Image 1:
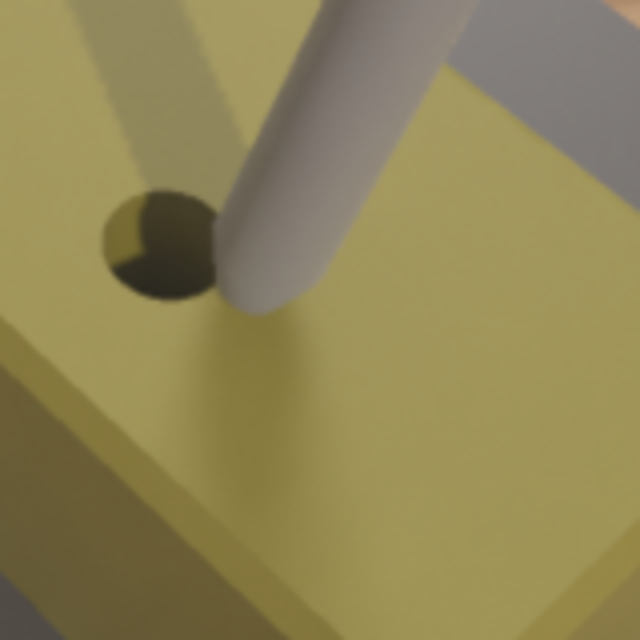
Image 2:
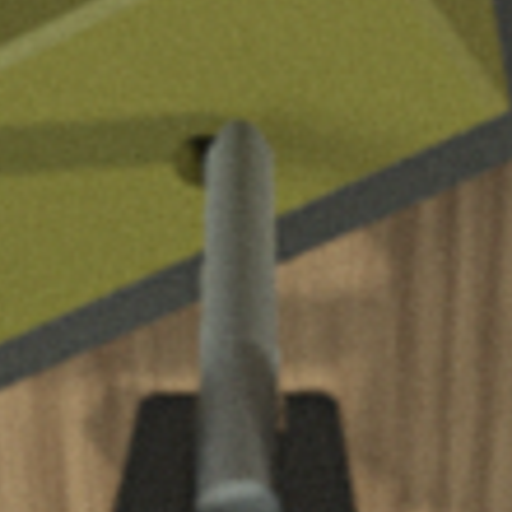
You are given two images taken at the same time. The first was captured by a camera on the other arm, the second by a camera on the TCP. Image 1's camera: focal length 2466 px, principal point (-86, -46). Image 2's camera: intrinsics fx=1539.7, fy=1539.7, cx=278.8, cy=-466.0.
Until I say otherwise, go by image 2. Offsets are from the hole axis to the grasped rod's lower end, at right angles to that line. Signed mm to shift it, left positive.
3.2 mm
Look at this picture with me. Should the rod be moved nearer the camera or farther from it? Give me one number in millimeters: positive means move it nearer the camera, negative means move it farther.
-3.9 mm
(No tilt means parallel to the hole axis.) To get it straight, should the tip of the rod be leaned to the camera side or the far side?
Lean it 10° to the camera side.
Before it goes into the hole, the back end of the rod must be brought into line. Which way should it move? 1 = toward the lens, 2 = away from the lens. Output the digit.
2
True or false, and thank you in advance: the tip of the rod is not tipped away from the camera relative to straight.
False
